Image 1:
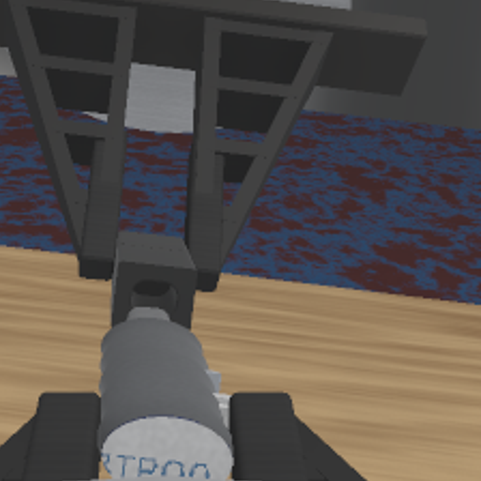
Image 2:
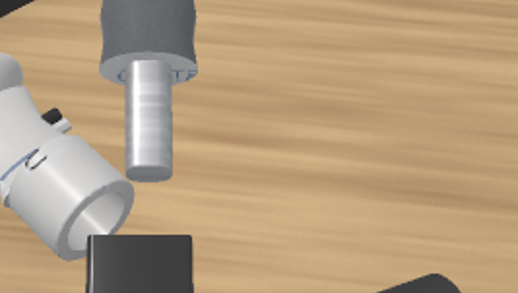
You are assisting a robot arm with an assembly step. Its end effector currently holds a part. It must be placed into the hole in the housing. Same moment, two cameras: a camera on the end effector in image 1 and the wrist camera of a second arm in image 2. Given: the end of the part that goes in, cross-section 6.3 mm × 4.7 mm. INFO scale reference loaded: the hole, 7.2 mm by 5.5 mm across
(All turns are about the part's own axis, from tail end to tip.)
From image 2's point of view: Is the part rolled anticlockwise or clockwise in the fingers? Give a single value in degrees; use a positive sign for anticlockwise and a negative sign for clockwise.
6.9
